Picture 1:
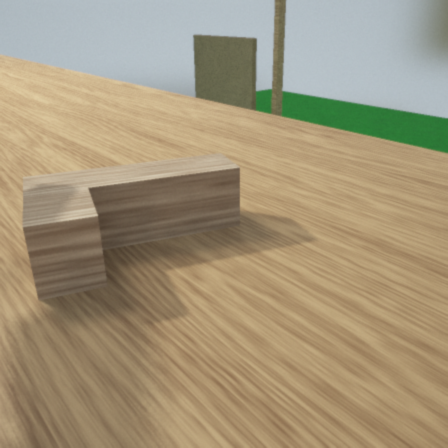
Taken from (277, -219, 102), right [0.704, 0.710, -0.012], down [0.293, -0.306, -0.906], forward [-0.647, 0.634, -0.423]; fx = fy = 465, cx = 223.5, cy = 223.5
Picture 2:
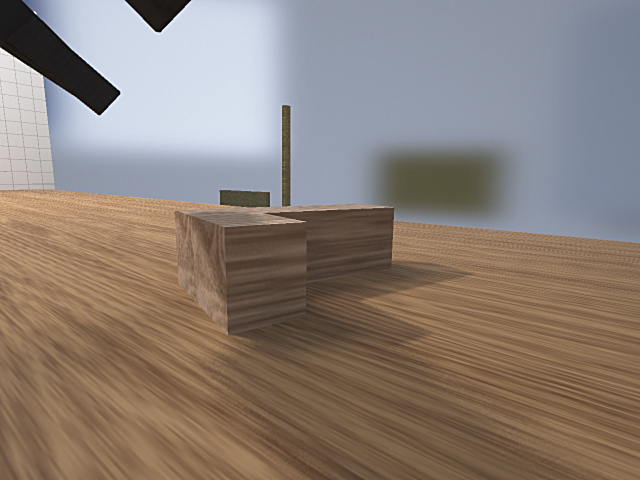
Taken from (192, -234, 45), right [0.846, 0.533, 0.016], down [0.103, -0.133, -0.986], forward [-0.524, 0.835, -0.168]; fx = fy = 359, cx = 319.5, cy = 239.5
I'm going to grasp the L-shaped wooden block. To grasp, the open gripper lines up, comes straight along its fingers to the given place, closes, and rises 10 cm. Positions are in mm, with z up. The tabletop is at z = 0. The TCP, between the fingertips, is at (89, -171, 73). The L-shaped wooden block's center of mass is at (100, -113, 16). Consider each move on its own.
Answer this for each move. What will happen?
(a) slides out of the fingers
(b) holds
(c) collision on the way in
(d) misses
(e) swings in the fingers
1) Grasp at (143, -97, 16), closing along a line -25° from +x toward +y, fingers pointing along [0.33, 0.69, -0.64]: c
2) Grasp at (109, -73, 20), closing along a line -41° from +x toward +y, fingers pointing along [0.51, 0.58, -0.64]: b
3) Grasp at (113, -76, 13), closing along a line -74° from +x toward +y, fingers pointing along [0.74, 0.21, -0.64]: c
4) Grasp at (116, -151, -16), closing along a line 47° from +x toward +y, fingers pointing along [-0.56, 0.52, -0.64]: c
